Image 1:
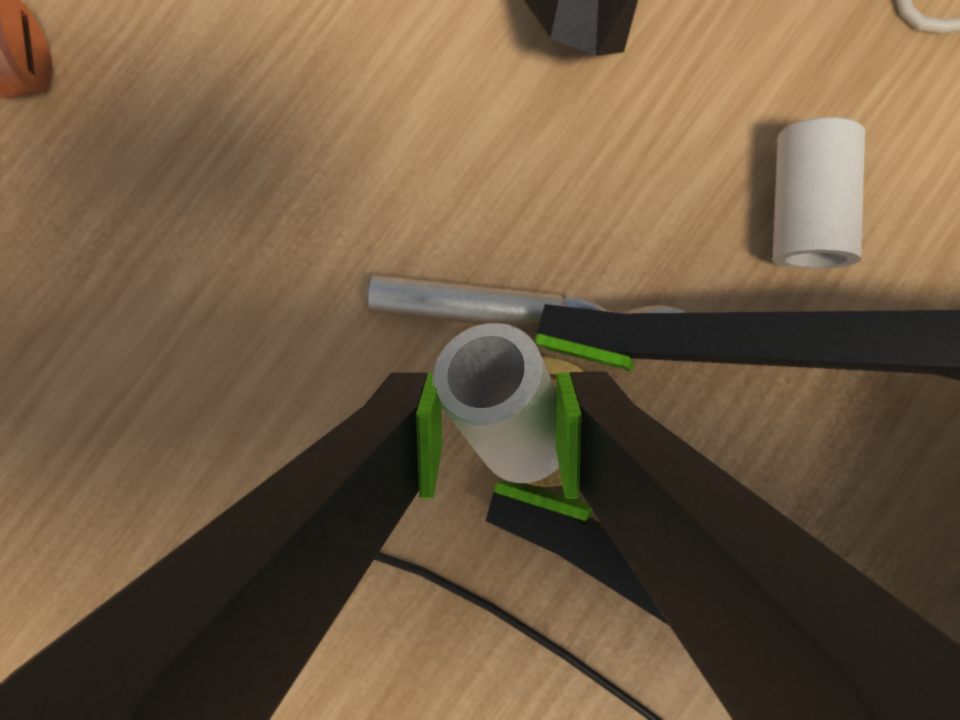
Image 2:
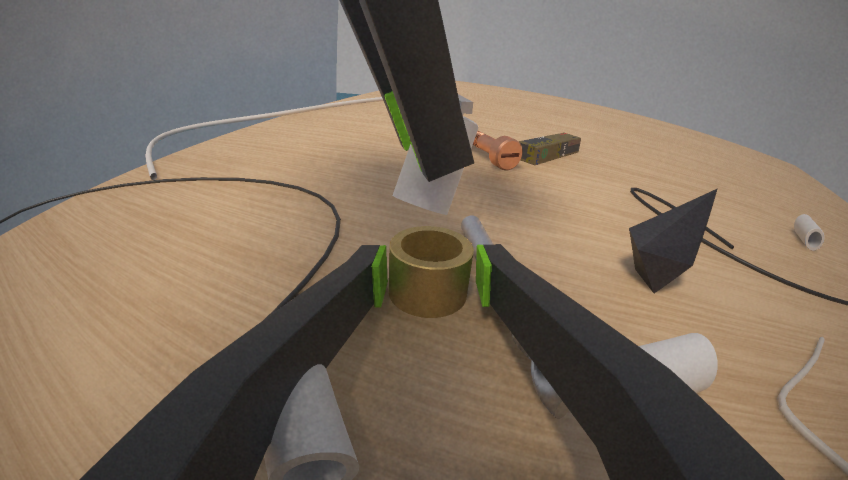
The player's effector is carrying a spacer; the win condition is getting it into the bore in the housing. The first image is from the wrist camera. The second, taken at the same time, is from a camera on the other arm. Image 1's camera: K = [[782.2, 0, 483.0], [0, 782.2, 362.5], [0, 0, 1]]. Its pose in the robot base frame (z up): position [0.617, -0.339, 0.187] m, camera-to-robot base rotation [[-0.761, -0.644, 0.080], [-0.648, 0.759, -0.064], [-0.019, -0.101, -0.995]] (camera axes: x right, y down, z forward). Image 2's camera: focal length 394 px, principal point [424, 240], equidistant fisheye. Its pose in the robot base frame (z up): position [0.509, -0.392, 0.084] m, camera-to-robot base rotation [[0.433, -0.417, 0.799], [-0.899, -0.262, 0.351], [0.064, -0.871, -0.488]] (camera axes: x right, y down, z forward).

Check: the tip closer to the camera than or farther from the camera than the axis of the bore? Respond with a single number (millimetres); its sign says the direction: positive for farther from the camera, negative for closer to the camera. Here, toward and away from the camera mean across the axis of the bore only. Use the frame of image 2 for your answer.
+4
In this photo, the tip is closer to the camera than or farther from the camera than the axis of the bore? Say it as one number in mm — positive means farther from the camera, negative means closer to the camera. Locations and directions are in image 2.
+4
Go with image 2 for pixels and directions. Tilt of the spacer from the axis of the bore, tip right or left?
left
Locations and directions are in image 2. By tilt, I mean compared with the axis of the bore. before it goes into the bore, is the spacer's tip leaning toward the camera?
yes
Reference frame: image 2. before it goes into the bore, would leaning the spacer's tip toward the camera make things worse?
yes
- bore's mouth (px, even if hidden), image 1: [546, 421]
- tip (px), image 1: [525, 437]
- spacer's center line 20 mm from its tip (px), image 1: [500, 396]
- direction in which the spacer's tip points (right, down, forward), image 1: [0.26, 0.44, 0.86]
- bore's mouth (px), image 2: [431, 245]
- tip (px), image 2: [419, 204]
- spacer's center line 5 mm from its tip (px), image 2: [425, 190]
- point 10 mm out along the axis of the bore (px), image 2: [434, 217]
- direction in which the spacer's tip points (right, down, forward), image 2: [-0.33, 0.93, 0.15]
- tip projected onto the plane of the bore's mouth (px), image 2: [417, 238]
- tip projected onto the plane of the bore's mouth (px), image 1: [523, 437]
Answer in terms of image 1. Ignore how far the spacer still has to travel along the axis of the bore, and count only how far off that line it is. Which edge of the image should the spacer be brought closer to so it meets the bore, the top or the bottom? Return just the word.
top
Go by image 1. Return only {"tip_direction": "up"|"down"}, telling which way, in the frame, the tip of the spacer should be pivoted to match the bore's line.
{"tip_direction": "up"}
